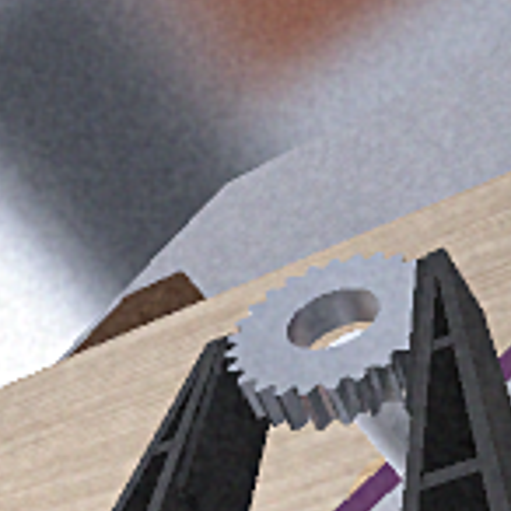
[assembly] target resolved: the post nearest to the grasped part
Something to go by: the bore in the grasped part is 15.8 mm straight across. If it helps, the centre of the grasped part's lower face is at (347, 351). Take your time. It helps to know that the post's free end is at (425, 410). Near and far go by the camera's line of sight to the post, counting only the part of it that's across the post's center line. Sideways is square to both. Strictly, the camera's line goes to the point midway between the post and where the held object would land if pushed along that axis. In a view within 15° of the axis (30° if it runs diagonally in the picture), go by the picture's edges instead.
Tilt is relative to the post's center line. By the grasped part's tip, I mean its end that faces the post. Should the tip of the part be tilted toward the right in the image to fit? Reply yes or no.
yes
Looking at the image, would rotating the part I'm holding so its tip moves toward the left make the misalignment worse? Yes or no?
Yes
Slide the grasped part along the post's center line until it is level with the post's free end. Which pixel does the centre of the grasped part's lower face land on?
(403, 420)
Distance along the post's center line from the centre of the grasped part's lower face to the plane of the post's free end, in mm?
16.4 mm
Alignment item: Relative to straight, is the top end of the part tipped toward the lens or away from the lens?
The top end is tipped 14° toward the lens.
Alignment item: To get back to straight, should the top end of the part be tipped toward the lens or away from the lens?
The top end should be tipped 14° away from the lens.
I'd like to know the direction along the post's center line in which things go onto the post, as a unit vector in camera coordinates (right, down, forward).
[0.53, 0.76, 0.39]
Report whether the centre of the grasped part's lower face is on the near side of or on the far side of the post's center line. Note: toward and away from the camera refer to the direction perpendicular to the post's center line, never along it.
Far side
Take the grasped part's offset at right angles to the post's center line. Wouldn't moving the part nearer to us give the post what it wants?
Yes
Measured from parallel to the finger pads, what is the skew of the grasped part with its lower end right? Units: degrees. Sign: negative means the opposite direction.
-12
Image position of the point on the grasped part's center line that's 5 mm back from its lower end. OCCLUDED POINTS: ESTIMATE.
(338, 328)
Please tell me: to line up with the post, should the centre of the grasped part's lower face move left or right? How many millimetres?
Right, 4.0 mm
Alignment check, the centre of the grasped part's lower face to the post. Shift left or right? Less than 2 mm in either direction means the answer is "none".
Right
